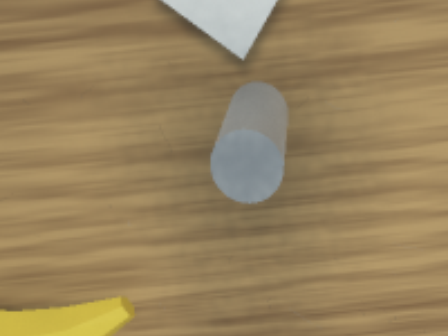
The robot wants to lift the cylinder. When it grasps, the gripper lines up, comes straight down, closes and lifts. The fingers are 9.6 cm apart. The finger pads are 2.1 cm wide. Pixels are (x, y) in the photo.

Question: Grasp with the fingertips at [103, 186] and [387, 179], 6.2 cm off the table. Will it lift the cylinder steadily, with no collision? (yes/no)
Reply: yes
